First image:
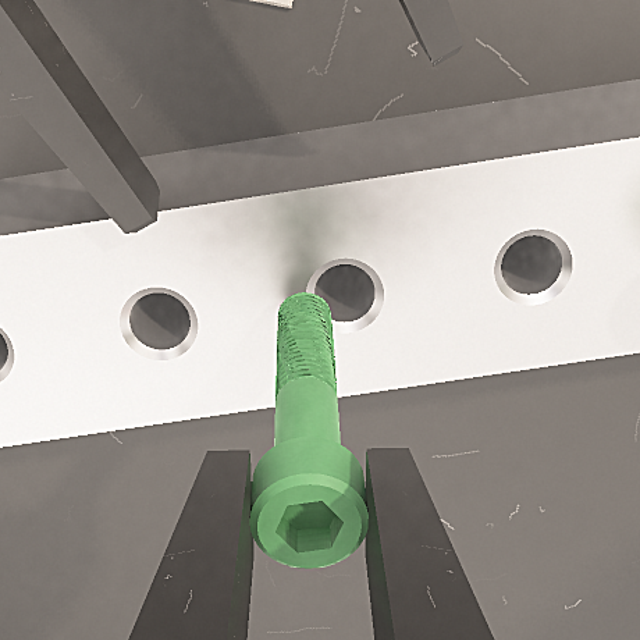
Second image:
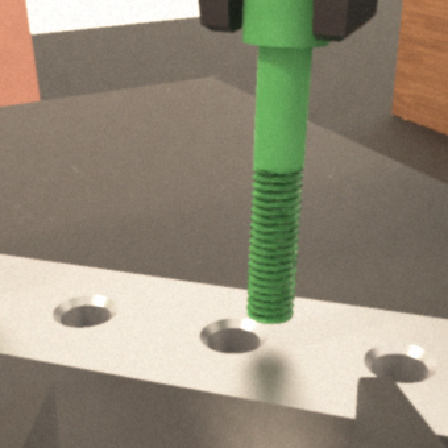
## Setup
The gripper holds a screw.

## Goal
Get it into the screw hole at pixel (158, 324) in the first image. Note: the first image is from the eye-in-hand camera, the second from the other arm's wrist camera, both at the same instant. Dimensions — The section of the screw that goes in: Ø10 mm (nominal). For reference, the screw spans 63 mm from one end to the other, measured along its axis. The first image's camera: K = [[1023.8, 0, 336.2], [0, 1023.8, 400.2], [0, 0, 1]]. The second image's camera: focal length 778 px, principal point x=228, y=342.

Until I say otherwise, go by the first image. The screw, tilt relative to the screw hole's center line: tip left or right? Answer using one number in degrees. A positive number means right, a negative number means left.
-2
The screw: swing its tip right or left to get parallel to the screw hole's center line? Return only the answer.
Right
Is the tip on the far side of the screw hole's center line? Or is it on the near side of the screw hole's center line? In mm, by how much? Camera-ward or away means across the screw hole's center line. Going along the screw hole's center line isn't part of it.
Near side, 9.3 mm
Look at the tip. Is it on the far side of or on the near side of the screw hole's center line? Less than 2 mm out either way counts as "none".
Near side
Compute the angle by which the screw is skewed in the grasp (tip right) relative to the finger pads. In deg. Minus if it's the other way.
0
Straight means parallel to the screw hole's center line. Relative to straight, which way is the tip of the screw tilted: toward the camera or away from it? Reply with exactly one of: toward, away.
toward
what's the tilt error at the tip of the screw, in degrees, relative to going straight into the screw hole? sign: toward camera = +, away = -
+6°
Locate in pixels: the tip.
x=304, y=315
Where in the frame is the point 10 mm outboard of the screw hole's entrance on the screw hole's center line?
x=151, y=343
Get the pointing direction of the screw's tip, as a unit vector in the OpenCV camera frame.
[-0.04, -0.51, 0.86]
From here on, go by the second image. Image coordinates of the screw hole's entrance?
x=400, y=362
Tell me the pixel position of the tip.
x=269, y=315
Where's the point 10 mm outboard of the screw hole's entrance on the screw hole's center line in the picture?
x=405, y=319
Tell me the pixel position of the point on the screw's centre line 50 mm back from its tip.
x=284, y=61
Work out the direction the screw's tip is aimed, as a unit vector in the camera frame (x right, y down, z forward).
[-0.03, 0.89, 0.45]
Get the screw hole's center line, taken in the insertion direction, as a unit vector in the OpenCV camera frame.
[0.01, 0.85, 0.53]
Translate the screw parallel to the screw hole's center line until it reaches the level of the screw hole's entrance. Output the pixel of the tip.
x=269, y=339
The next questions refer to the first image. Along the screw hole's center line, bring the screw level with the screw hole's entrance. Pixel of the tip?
x=304, y=304
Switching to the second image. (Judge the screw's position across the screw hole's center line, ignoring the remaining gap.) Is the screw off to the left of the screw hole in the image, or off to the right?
It's off to the left.
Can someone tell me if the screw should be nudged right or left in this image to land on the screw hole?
It should be nudged right.
